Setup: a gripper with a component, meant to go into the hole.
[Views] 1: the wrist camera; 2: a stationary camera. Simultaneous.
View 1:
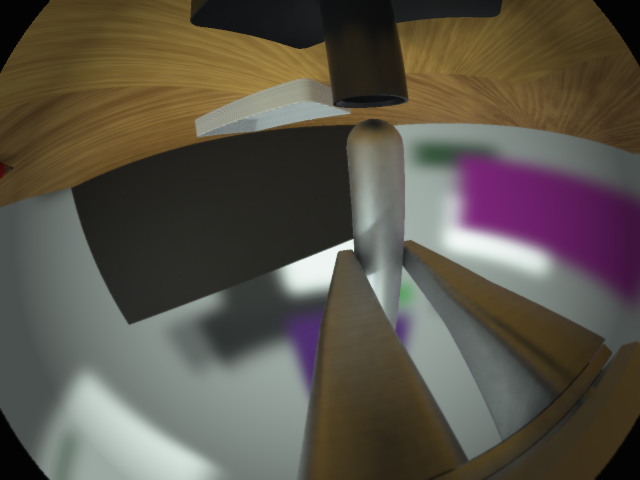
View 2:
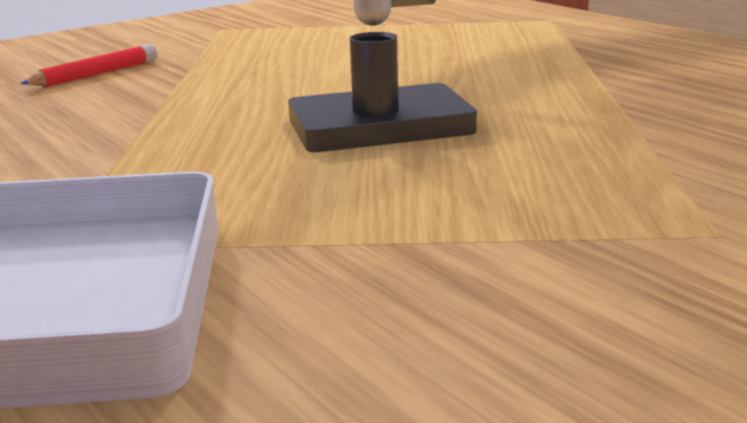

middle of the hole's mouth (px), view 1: (370, 102)
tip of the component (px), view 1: (372, 119)
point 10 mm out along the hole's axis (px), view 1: (373, 125)
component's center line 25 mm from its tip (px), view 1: (377, 177)
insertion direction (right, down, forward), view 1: [-0.11, -0.91, -0.40]
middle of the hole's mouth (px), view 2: (373, 36)
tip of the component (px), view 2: (373, 25)
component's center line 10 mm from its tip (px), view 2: (372, 9)
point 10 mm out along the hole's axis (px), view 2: (372, 21)
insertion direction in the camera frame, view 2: [0.03, 0.92, 0.40]
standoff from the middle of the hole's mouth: 8 mm
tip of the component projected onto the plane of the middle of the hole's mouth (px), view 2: (373, 36)
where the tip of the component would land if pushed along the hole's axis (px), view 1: (371, 102)
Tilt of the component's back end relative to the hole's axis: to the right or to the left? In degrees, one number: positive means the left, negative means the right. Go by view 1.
0
